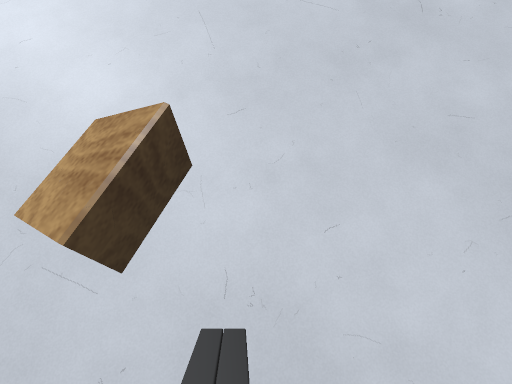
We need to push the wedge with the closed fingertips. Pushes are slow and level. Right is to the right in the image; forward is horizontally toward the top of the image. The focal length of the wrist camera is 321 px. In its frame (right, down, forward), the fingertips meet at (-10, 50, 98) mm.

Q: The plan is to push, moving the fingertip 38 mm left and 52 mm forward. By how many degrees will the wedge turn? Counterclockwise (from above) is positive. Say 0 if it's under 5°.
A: 0

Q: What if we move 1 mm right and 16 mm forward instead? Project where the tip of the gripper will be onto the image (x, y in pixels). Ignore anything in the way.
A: (228, 302)

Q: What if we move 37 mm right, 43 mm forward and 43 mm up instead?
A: (369, 162)

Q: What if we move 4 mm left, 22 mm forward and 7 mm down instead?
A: (217, 286)

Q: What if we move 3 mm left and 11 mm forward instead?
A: (217, 317)
